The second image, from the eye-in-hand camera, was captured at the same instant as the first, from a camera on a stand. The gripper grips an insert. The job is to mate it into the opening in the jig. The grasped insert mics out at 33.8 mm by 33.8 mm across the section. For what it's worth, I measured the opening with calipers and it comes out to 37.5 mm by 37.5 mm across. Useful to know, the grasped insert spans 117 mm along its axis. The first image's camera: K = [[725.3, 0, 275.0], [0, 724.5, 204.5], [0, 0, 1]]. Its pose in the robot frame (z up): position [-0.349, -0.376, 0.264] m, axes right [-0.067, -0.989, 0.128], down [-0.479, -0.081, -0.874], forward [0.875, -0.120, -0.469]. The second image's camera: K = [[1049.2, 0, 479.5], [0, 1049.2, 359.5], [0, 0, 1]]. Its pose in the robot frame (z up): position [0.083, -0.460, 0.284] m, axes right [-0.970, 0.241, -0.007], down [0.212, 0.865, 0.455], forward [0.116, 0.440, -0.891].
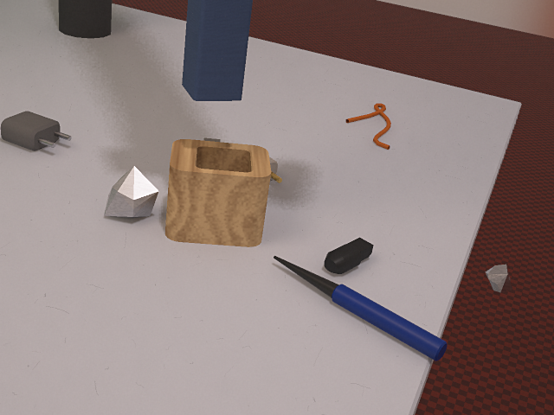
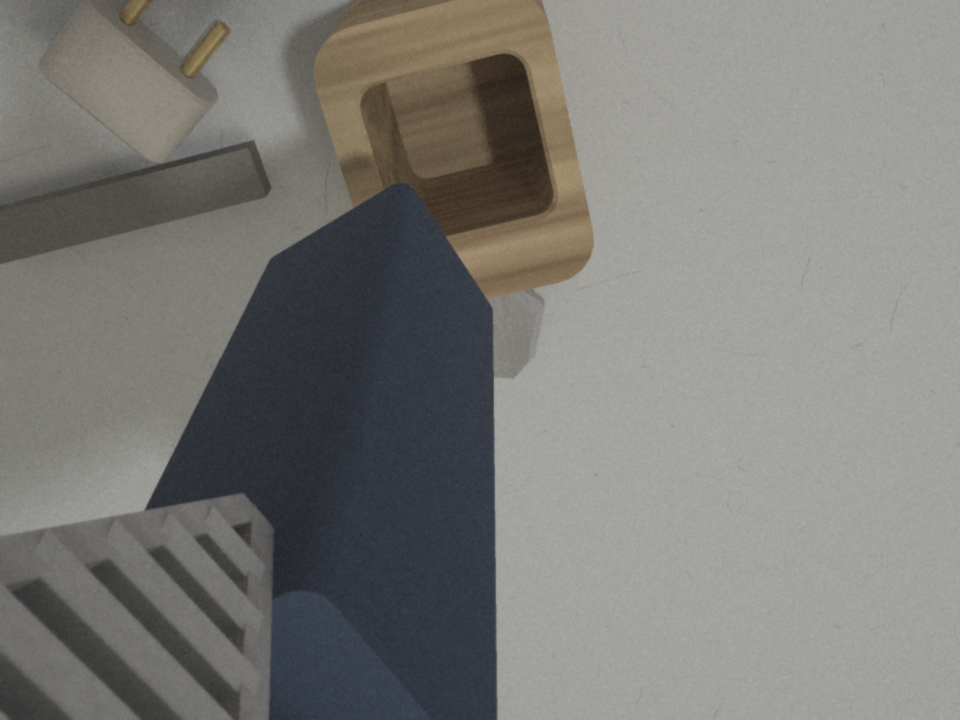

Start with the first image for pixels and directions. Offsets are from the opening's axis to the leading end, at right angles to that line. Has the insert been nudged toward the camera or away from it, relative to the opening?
Away from it

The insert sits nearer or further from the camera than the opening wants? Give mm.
Further, 17.4 mm.
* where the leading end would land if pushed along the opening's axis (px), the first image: (206, 145)
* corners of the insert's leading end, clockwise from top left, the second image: (260, 264), (405, 176), (499, 317), (358, 394)
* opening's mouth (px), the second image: (458, 153)
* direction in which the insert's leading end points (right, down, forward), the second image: [0.01, -0.45, 0.89]
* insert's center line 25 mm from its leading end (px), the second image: (368, 347)
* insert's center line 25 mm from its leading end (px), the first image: (214, 56)
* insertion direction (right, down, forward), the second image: [0.01, -0.45, 0.89]

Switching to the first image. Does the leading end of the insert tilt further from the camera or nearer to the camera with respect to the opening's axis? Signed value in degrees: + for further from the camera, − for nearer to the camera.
0

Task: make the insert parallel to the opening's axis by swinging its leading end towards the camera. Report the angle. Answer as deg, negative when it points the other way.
0

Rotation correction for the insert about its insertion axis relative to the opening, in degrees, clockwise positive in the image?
+17
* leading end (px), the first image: (211, 92)
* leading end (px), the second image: (381, 291)
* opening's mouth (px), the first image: (223, 158)
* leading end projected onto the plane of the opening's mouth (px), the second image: (396, 222)
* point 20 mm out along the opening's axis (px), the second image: (456, 180)

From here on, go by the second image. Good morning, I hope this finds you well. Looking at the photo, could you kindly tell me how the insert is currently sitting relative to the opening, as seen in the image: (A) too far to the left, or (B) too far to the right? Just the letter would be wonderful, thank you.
A

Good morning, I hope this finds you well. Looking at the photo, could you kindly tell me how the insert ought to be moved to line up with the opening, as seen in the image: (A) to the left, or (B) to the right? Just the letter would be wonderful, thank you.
B

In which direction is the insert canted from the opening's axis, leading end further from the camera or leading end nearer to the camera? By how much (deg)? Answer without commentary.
0 deg
